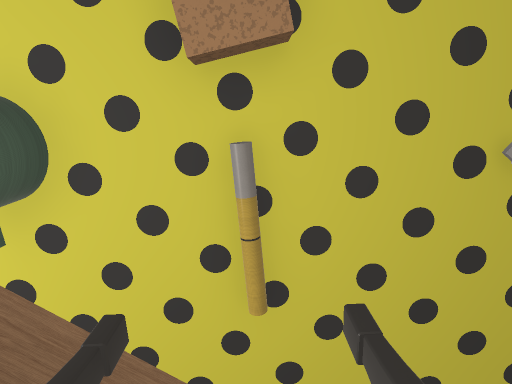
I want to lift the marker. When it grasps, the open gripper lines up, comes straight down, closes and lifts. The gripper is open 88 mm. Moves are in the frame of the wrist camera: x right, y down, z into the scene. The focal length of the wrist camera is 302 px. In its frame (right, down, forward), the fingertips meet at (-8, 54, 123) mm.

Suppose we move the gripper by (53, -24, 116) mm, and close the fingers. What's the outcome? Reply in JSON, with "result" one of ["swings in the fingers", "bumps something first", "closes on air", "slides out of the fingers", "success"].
{"result": "bumps something first"}
